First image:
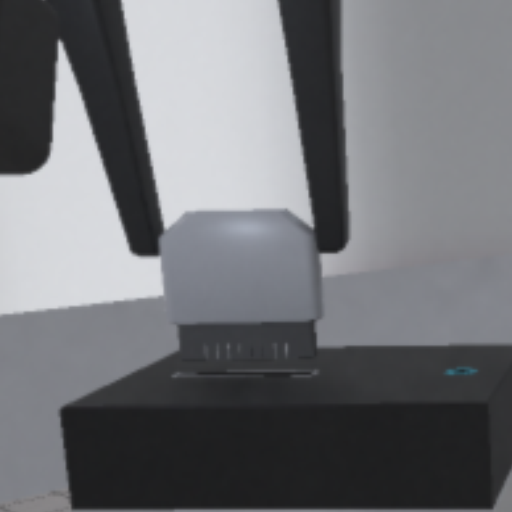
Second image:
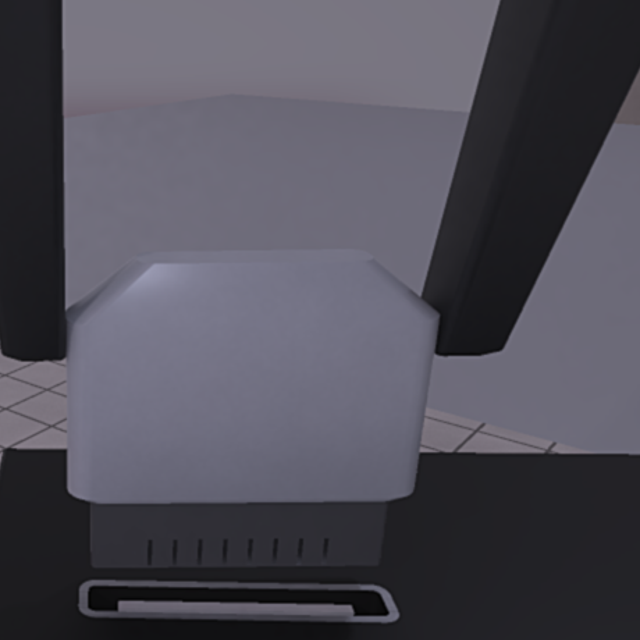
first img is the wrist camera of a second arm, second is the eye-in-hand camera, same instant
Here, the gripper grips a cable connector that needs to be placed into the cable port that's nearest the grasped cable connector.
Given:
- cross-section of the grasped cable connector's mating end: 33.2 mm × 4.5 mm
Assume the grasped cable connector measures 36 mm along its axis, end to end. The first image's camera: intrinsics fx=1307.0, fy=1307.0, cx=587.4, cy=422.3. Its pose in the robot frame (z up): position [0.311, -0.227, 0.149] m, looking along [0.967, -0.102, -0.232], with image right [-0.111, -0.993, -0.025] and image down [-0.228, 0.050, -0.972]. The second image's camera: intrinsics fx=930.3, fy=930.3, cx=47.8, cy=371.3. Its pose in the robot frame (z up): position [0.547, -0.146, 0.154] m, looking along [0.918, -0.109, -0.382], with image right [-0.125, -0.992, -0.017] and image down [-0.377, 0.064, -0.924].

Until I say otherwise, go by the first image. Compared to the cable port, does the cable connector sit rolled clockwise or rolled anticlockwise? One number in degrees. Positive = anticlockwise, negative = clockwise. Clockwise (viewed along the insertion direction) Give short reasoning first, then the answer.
Across its bottom, its midline runs from [183, 359] to [316, 357]
Matched to the cable port, that would run from [184, 359] to [315, 357]
So it's rolled about 2° anticlockwise
Answer: 2

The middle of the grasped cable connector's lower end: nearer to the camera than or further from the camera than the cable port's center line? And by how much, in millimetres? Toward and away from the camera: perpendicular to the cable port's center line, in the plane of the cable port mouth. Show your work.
The first image: bottom at [249, 358], cable port at [245, 374]
The second image: bottom at [232, 557], cable port at [235, 600]
Let g be the gap along the axis, d the offset away from the first image's camera, and s the offset to the right in the first image
s ≈ 1.4 mm
In the first image it looks 3.7 mm out along the axis: 0.98 g + 0.18 d = 3.7
In the second image it looks -0.6 mm across the axis (right is positive): -0.48 d + 0.88 s = -0.6
Solving: g = 3.1 mm, d = 3.8 mm
Answer: 3.8 mm further

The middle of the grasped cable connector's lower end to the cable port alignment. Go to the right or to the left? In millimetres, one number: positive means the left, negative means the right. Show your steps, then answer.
Bottom at [249, 358], cable port at [245, 374]
Gap along the axis ≈ 3.1 mm
Pushed straight in, it lands at [250, 370]
Its miss has a component of 5.9 px to the right
Scale that way ≈ 4.2 px/mm
Offset = 5.9 / 4.2 = 1.4 mm
Answer: 1.4
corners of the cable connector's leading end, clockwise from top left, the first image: [180, 361], [186, 358], [318, 355], [314, 358]
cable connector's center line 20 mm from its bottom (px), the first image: [242, 277]
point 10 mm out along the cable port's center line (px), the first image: [241, 333]
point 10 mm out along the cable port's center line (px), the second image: [240, 525]
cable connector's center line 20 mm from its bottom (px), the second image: [243, 401]
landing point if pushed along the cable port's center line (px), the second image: [231, 579]

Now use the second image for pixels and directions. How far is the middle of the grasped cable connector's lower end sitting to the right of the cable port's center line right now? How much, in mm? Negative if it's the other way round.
-0.6

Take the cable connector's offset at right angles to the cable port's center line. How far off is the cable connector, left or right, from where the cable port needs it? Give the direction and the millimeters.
0.6 mm left
